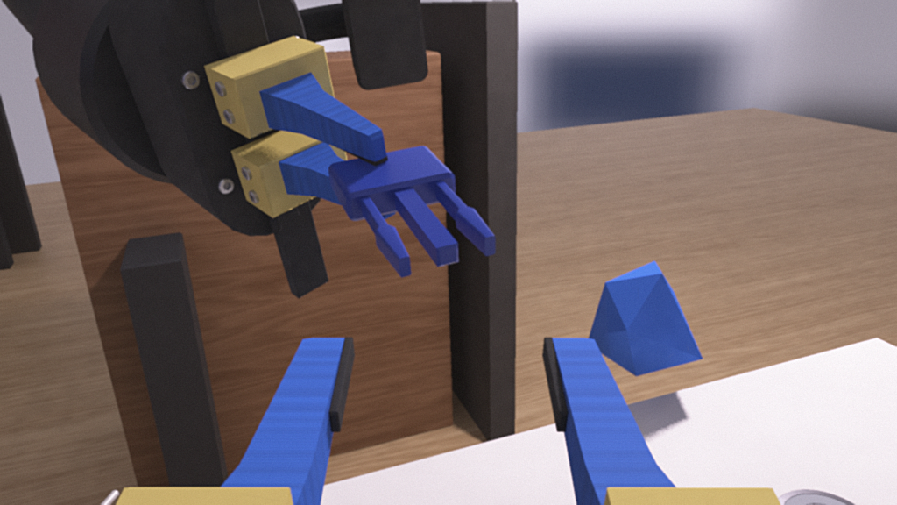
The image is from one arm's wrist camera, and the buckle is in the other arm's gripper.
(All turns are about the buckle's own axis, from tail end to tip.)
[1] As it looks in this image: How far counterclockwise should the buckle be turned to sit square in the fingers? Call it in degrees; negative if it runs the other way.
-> 4
